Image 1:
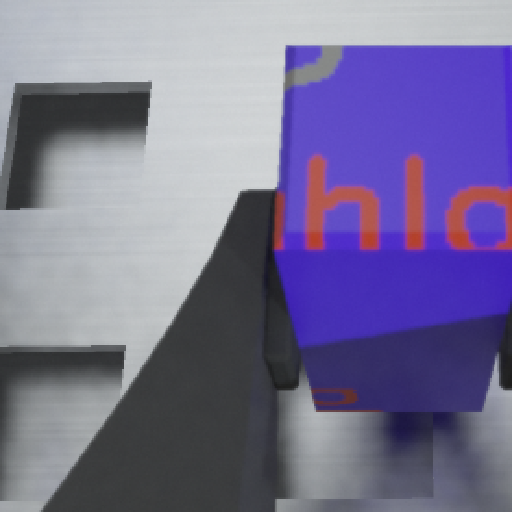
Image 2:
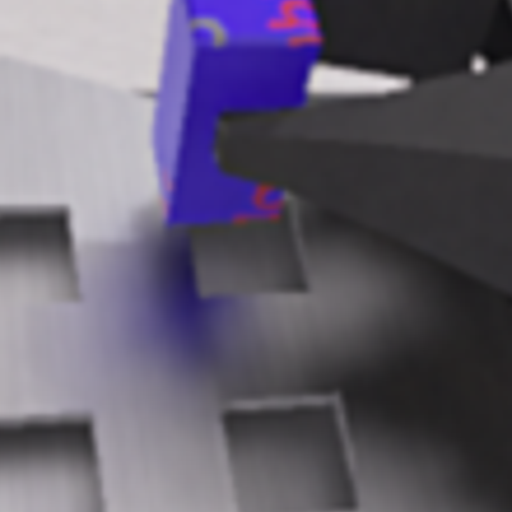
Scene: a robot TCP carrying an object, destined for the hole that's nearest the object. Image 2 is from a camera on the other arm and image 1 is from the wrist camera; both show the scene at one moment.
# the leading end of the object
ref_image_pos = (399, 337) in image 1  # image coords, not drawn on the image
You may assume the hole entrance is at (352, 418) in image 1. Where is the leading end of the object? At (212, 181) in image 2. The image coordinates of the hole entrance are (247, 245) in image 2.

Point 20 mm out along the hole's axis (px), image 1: (337, 371)
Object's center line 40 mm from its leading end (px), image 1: (399, 144)
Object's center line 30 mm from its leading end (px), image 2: (237, 50)
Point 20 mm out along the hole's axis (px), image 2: (273, 170)
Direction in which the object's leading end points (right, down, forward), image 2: [-0.17, 0.71, 0.69]
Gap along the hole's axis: 10 mm
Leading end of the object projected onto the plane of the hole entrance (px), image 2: (201, 217)
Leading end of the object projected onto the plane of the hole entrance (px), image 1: (401, 362)
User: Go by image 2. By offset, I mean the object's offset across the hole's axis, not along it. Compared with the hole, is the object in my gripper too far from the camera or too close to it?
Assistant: It's too far from the camera.
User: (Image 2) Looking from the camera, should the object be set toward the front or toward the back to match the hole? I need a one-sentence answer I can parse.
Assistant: It should be set toward the front.
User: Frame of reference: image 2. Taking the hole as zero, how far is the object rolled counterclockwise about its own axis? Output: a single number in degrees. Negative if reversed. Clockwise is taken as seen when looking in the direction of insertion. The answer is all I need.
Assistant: 0
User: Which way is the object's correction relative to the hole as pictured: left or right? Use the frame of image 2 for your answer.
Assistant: Right
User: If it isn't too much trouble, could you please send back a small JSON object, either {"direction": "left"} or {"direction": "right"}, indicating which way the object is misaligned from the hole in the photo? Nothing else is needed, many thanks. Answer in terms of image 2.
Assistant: {"direction": "left"}
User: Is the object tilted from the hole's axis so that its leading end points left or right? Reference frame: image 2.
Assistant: Right
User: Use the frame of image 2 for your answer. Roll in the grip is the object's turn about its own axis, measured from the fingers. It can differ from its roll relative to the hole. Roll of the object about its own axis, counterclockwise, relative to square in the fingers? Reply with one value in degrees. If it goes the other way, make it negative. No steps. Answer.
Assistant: 0
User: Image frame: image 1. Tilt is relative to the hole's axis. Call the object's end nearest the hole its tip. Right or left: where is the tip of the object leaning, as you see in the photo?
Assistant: left
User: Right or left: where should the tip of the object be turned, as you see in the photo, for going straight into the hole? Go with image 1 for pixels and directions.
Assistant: right
